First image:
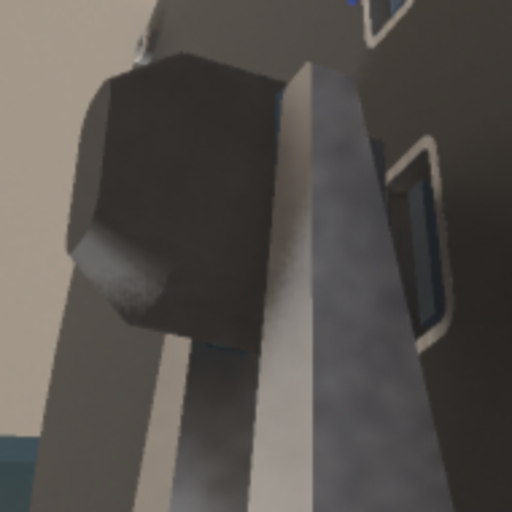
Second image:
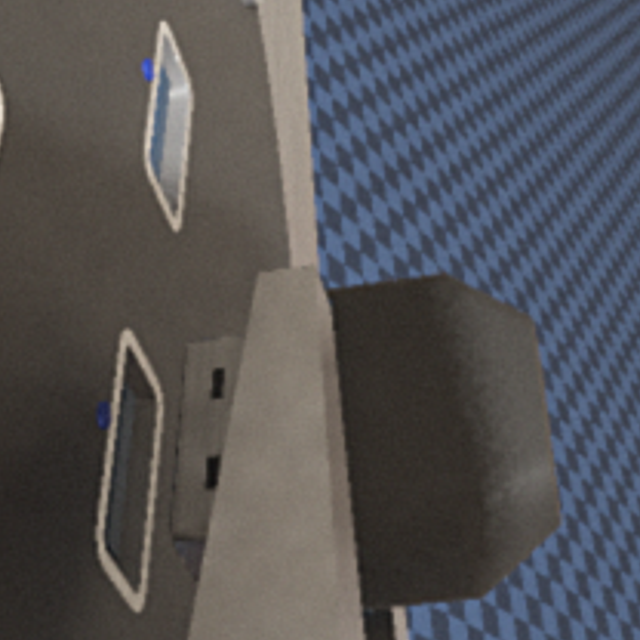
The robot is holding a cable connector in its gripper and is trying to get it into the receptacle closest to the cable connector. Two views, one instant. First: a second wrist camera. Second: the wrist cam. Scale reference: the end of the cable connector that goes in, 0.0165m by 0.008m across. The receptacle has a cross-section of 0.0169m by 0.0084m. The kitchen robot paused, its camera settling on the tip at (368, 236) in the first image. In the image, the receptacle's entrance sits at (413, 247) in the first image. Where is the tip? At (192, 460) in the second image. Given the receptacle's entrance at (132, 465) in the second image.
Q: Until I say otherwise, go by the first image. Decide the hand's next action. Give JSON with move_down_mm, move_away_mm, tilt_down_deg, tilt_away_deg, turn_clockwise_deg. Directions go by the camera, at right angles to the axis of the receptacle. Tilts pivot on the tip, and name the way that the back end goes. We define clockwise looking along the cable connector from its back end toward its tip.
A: {"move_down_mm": -0.1, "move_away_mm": 0.1, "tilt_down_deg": 0, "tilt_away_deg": 0, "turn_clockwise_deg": 0}
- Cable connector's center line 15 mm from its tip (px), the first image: (214, 196)
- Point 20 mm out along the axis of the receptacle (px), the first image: (210, 193)
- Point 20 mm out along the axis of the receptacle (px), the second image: (395, 435)
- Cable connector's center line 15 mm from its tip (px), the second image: (390, 436)
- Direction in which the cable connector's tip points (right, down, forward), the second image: [-0.98, 0.16, 0.15]
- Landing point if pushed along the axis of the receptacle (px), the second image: (132, 467)
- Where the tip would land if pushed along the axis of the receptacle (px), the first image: (413, 248)
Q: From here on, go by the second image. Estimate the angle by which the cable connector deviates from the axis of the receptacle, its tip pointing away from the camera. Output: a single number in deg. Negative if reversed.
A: 0
